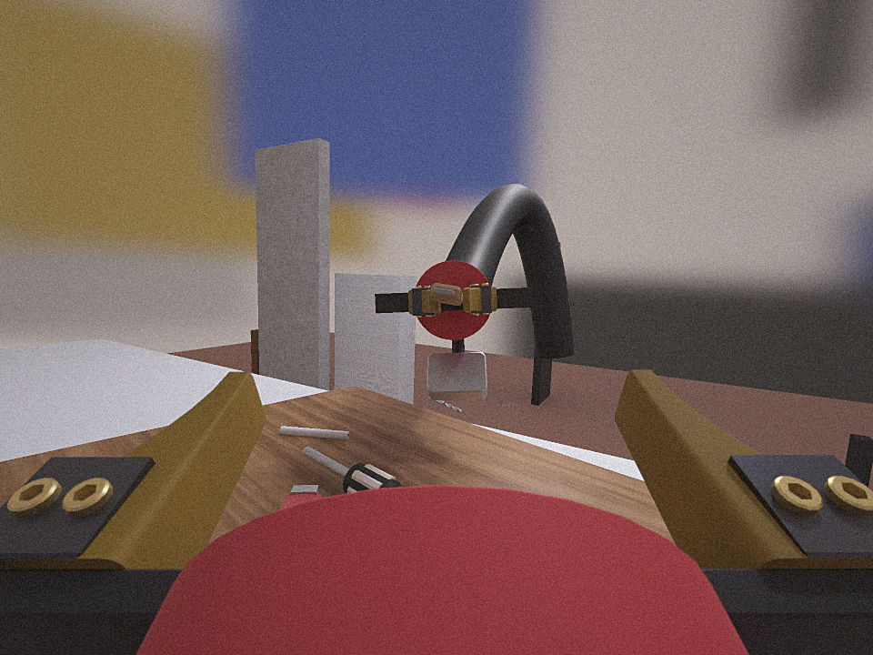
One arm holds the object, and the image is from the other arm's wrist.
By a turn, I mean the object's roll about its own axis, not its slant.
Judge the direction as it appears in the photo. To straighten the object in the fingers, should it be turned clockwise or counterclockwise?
counterclockwise

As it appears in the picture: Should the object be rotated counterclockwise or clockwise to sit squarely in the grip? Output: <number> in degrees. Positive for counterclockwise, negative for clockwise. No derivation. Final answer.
12
